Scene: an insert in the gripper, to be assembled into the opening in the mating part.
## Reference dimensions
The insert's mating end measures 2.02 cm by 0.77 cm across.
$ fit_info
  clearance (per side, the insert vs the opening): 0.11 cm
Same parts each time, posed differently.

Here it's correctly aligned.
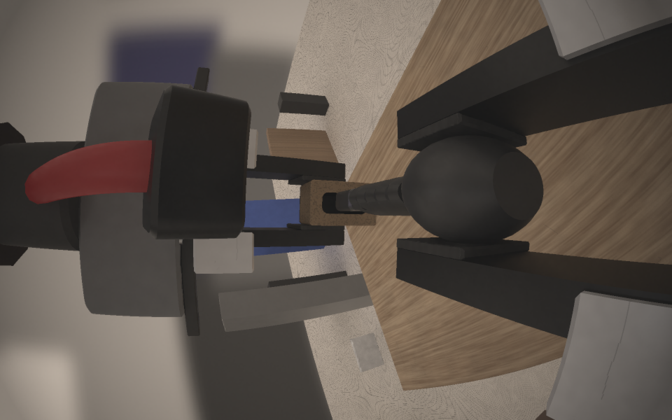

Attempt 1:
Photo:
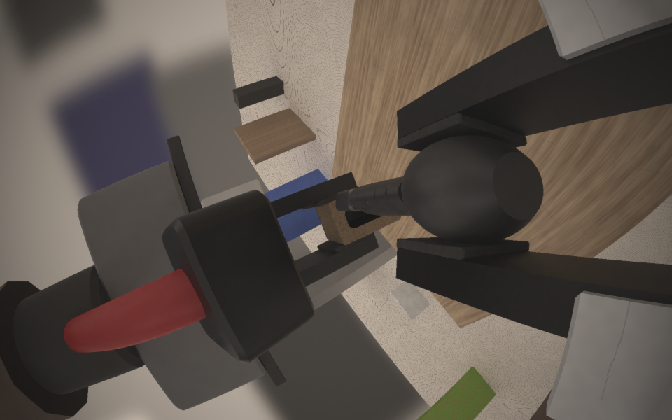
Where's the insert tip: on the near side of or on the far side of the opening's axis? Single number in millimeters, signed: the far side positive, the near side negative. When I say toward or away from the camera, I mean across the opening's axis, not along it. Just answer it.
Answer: -9.7

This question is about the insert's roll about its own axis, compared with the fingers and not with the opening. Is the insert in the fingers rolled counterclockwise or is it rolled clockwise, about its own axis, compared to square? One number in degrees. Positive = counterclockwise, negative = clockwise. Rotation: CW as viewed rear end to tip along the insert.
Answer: 0
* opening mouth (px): [367, 211]
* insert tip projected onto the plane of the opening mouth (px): [347, 203]
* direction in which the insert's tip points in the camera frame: [-0.32, 0.01, 0.95]

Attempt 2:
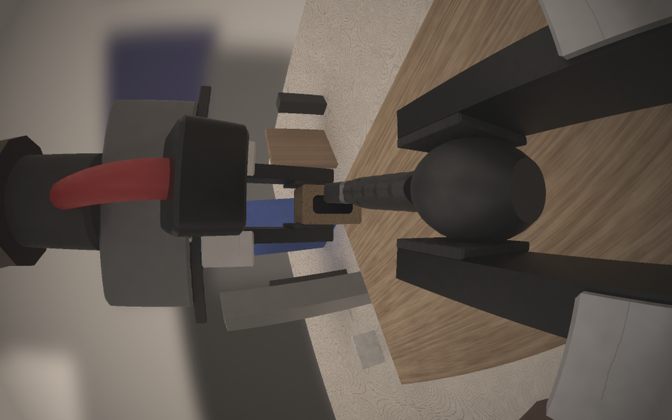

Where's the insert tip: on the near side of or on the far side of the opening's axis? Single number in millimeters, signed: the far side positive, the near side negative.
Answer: -5.3

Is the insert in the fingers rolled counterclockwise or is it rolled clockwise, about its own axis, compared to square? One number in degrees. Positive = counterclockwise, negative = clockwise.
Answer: 0
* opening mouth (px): [333, 204]
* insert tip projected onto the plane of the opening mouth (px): [322, 198]
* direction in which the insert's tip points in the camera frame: [-0.43, -0.04, 0.90]

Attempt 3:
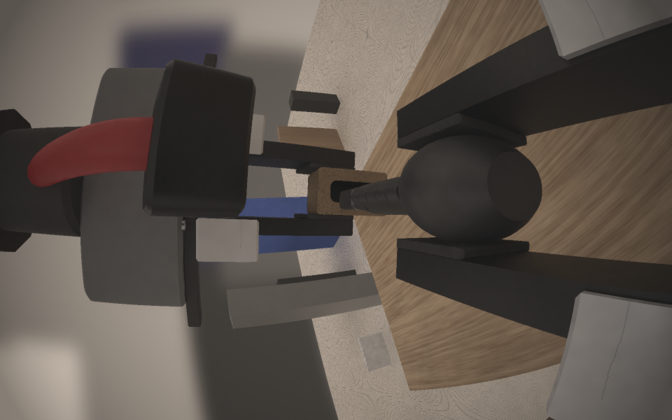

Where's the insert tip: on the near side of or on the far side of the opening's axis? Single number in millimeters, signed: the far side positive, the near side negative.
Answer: -0.8

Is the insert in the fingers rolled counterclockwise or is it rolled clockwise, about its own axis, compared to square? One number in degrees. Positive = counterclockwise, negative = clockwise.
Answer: 0
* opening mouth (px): [354, 192]
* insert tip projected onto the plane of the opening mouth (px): [353, 201]
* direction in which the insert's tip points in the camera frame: [-0.28, 0.01, 0.96]

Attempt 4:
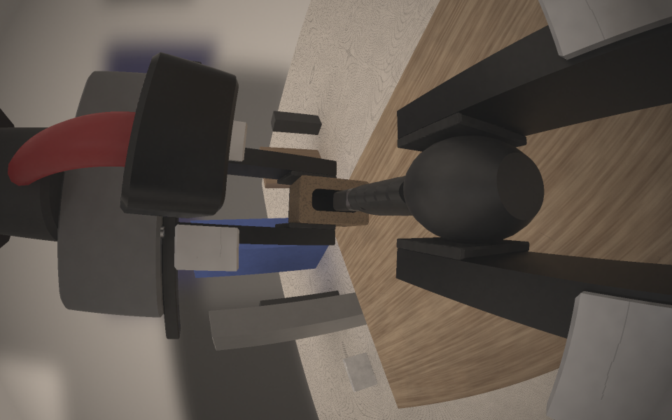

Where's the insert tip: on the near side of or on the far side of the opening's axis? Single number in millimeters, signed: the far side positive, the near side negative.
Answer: 3.7

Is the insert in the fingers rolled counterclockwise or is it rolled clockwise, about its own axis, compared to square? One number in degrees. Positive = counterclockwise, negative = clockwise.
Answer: 0
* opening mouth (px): [336, 200]
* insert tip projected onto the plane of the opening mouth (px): [345, 204]
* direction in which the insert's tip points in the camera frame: [-0.34, 0.01, 0.94]

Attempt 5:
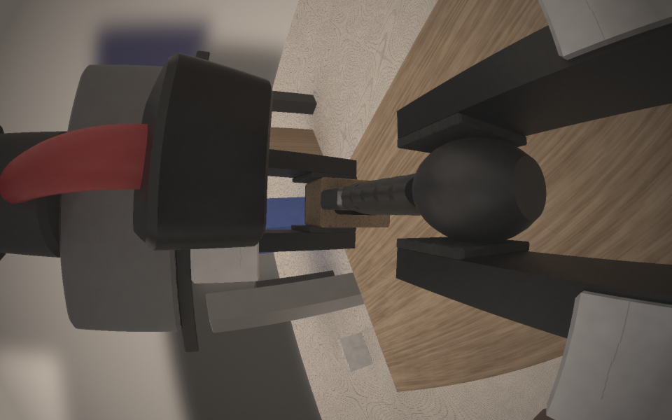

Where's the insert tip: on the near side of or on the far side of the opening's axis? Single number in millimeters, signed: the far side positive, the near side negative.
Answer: -8.7

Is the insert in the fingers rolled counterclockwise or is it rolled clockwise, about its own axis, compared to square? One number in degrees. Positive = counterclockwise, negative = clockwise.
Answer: 0
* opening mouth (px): [357, 203]
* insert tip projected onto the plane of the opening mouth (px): [338, 201]
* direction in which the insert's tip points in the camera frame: [-0.46, 0.01, 0.89]

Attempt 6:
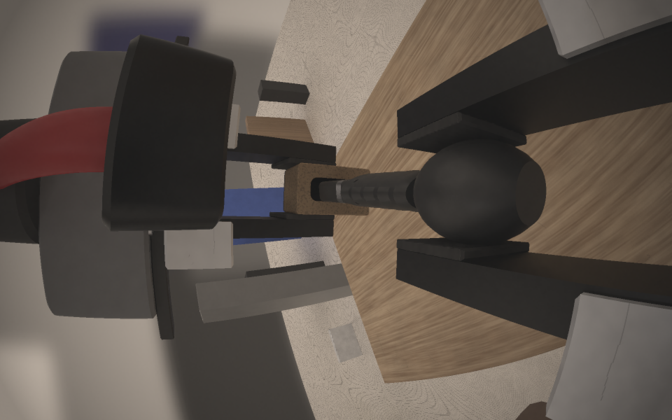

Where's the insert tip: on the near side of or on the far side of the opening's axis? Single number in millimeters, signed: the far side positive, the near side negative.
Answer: 0.1

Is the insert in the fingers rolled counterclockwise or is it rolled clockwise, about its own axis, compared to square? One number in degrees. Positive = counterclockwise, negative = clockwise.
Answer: 9
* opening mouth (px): [335, 190]
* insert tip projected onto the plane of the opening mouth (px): [336, 190]
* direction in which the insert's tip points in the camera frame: [-0.47, -0.07, 0.88]

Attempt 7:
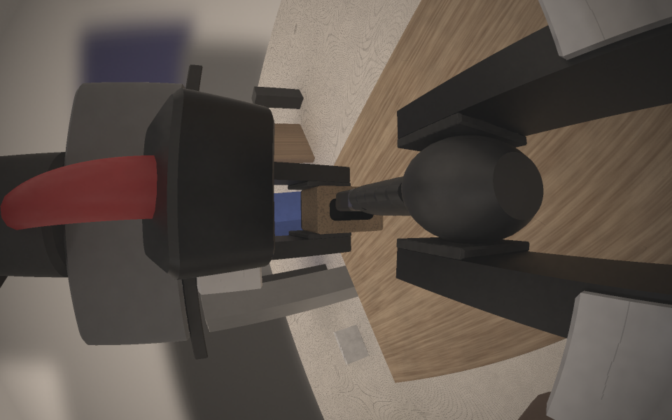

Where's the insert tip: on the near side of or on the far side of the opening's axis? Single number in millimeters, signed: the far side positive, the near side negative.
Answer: -2.1

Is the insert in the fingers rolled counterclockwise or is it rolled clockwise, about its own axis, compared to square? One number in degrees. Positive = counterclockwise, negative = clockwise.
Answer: 0
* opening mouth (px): [352, 209]
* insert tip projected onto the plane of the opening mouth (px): [348, 202]
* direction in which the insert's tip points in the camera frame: [-0.32, 0.01, 0.95]
